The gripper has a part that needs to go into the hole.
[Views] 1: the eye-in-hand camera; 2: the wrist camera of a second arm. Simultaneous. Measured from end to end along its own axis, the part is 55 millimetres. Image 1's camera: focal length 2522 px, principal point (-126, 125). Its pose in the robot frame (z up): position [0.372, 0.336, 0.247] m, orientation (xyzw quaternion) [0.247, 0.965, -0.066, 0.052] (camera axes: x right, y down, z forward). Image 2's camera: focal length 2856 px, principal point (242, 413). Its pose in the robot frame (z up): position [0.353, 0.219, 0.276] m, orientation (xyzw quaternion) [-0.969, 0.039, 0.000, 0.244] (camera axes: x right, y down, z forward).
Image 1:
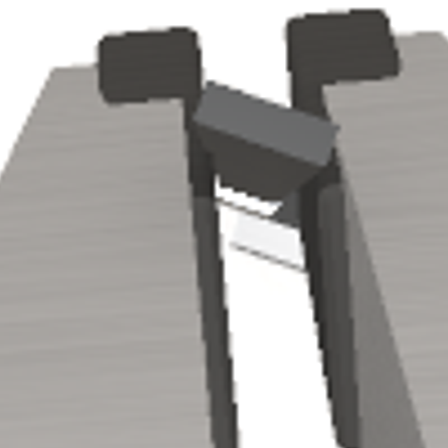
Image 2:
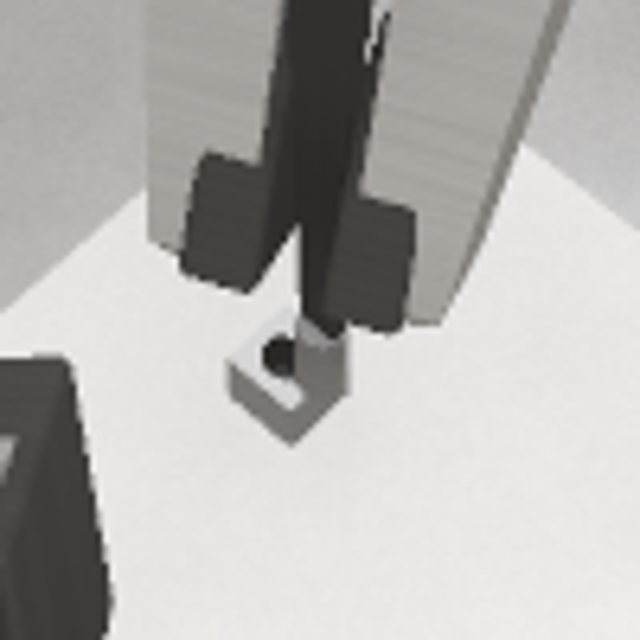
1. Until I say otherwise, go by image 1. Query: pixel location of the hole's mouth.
(297, 210)
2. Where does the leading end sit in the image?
(247, 195)
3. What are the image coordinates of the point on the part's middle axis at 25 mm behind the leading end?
(254, 169)
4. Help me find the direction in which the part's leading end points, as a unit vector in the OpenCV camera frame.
[0.13, 0.09, 0.99]
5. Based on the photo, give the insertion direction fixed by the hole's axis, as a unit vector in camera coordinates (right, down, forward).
[0.13, 0.10, 0.99]
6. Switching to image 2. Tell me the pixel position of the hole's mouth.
(288, 356)
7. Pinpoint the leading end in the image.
(321, 379)
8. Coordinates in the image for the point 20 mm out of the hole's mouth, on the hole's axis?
(287, 220)
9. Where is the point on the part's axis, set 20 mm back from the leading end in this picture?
(323, 240)
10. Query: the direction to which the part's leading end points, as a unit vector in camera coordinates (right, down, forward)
[0.01, 0.49, 0.87]
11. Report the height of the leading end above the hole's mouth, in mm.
0
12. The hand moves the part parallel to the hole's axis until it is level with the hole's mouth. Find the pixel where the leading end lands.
(321, 380)
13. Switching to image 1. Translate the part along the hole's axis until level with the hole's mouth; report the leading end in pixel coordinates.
(247, 195)
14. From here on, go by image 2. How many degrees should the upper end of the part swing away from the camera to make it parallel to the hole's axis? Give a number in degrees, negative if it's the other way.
-1
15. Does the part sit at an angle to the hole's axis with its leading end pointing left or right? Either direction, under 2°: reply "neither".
neither
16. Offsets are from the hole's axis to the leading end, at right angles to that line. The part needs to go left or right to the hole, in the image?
Left
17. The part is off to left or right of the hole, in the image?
Right
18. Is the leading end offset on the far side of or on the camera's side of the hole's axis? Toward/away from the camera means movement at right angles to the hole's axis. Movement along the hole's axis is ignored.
Camera's side
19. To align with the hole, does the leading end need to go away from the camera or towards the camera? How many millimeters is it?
2 mm away
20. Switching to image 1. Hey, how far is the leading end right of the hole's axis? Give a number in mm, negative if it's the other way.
-3
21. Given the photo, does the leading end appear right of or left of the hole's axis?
Left
